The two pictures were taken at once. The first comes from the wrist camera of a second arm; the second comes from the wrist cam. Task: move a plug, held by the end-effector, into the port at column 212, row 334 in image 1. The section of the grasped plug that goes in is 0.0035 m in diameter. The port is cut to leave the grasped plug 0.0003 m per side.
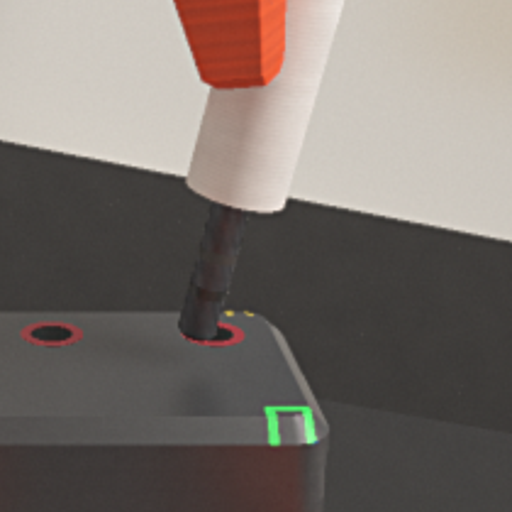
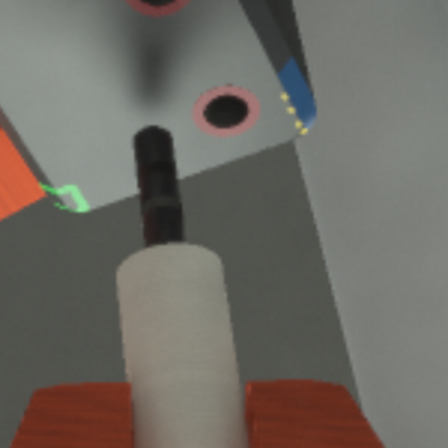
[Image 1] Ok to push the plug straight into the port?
Not yet. Tilt the plug's tail end 12° to the left, pivoting on its tip. Move the plug 1.6 mm to the right and 6.6 mm away from the viewer. Then guide it straight in.
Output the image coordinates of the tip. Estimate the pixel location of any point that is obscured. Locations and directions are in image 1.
(194, 335)
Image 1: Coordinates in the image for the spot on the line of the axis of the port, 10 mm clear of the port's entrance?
(217, 234)
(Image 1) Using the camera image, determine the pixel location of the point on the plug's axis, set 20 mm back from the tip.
(253, 126)
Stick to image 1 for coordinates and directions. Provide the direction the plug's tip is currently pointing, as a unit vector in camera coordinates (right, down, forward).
[-0.20, 0.92, 0.35]
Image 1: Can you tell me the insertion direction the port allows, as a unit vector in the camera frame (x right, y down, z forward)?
[0.00, 0.95, 0.31]
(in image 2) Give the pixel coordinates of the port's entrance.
(226, 111)
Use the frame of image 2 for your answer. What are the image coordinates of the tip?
(151, 133)
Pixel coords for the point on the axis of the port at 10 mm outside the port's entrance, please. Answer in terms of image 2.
(238, 190)
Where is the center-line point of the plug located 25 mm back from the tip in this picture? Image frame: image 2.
(184, 394)
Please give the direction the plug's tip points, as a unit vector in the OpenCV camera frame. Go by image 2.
[-0.08, -0.76, 0.65]
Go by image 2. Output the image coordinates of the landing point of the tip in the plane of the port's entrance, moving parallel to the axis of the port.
(149, 114)
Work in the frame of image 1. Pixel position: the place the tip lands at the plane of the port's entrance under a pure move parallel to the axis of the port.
(193, 360)
